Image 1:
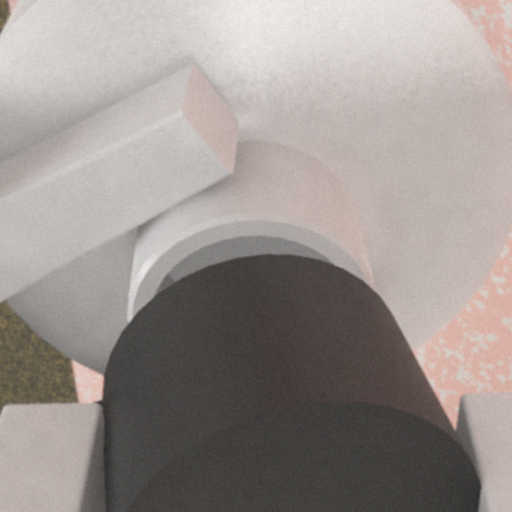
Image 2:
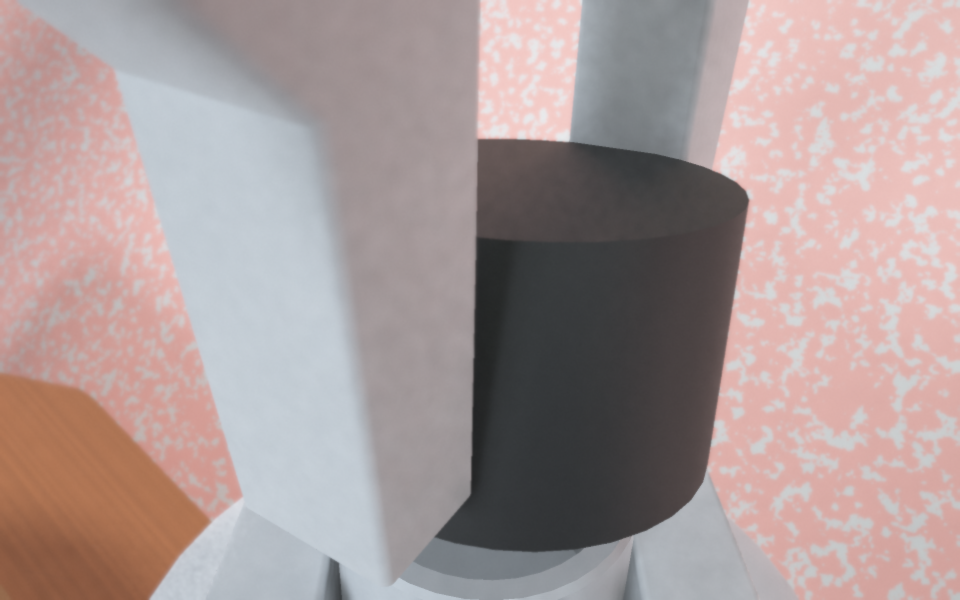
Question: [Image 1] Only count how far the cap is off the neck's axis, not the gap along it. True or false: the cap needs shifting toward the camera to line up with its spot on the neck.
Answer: True
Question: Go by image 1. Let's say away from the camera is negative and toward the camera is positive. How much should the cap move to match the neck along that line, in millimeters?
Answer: +2.5 mm
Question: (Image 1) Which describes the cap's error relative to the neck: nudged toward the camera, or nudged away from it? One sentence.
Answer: It's nudged away from the camera.
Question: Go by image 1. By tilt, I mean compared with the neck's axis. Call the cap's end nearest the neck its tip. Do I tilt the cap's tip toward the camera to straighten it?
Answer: Yes.
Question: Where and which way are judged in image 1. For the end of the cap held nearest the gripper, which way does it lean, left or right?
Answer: right
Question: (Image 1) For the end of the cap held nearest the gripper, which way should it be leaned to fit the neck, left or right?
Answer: left
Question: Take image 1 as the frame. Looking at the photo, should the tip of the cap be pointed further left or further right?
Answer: It should be pointed further right.
